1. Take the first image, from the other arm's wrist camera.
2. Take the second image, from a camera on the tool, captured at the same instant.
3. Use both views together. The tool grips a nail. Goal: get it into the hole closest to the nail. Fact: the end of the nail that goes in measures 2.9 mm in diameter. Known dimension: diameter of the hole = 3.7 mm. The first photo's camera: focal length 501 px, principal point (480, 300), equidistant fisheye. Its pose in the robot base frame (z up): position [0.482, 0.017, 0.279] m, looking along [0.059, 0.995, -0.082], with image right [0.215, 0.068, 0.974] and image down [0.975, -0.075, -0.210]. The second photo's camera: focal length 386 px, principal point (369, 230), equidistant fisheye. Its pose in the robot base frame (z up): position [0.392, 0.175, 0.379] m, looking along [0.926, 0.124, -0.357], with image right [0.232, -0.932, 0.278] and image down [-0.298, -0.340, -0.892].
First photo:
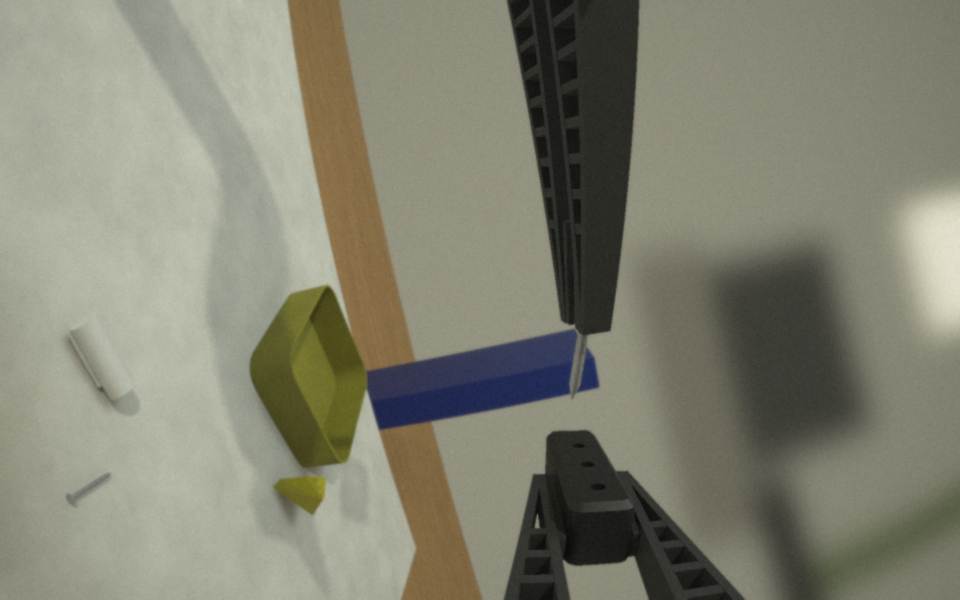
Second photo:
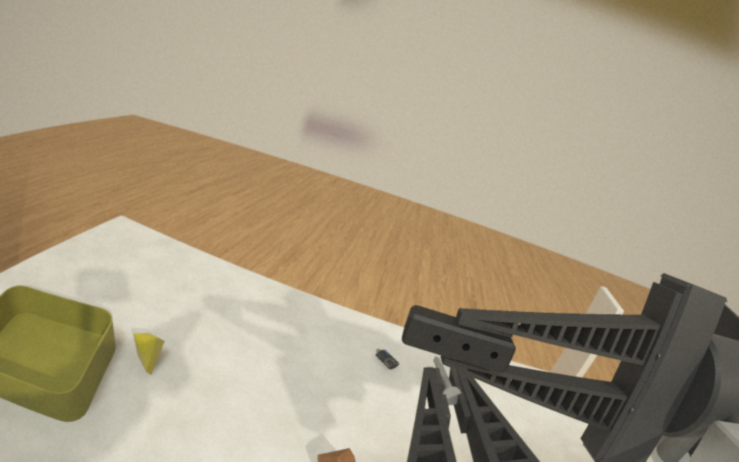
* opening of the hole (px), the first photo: (578, 445)
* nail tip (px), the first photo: (572, 399)
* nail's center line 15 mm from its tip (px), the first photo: (580, 347)
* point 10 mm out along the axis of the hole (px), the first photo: (580, 412)
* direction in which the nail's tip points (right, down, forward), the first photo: [-0.11, 0.98, 0.19]
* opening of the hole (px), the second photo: (436, 338)
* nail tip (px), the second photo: (435, 356)
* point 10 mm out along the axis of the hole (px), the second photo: (436, 347)
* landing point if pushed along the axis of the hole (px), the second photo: (435, 343)
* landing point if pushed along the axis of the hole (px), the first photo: (569, 446)
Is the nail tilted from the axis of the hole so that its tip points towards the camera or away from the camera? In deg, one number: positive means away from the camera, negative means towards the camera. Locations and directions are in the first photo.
5.5
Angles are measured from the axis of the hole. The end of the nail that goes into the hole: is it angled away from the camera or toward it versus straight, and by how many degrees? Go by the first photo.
Away from the camera, 5.5°
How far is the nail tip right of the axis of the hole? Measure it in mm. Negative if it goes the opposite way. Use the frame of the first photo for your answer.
-2.5
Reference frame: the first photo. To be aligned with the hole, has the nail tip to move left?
no
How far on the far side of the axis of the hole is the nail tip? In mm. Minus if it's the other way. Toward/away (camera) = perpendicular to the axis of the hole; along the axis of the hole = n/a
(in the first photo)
-0.7
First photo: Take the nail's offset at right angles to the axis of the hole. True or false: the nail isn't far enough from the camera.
True
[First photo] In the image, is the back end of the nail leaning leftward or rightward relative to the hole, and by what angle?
Rightward, 7.5°
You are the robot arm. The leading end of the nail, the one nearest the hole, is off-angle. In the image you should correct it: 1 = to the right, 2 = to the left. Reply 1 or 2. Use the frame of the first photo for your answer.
1
